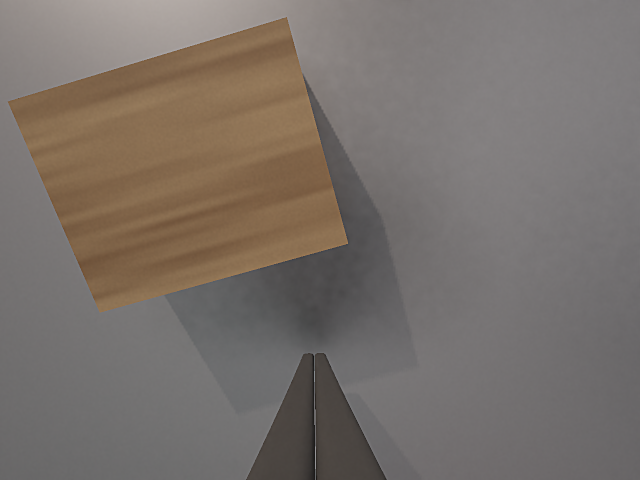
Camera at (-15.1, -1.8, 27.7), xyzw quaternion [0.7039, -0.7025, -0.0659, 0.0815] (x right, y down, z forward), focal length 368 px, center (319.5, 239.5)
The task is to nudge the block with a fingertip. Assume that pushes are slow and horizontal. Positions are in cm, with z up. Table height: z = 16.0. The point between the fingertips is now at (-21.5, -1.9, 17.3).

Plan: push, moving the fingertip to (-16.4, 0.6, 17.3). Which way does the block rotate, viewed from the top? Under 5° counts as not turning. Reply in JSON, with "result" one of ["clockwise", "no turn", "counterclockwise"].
{"result": "no turn"}

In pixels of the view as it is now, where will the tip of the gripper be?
(225, 207)

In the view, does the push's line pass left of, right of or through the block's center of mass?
Through it
